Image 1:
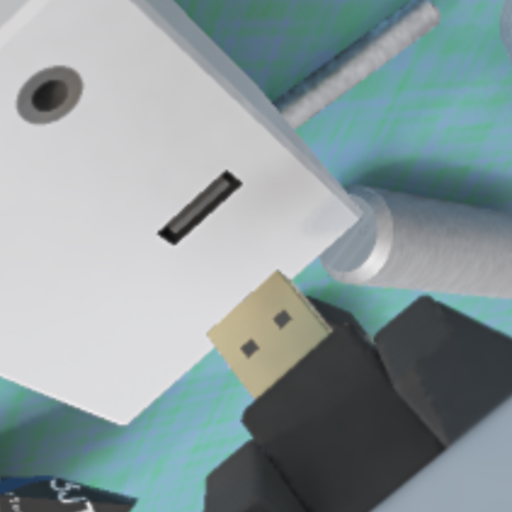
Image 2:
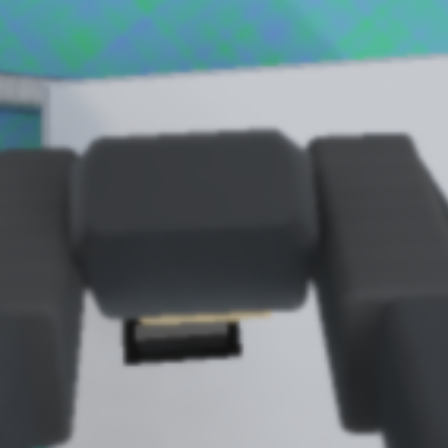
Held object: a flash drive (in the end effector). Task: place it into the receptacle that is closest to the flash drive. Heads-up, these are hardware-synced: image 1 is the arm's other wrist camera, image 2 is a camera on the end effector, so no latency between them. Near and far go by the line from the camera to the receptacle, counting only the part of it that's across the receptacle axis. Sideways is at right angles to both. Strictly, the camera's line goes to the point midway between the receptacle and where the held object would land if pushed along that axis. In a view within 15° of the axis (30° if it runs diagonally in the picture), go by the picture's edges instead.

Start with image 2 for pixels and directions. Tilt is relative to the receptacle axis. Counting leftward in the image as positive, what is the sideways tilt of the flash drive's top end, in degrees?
2°
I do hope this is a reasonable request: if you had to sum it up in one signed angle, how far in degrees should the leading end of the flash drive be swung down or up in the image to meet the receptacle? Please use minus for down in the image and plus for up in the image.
+3°
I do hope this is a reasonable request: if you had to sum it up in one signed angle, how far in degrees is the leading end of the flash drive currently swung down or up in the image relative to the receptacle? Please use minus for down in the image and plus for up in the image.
-3°
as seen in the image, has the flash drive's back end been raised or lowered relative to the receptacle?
it's been raised.
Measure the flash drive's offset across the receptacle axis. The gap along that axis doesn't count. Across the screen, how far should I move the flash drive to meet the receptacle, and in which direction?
2.5 mm to the left
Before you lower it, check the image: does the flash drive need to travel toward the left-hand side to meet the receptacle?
Yes
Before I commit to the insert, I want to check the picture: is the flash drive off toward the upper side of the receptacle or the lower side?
It's off toward the upper side in the picture.
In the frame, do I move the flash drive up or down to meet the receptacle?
down
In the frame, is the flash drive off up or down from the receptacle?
up
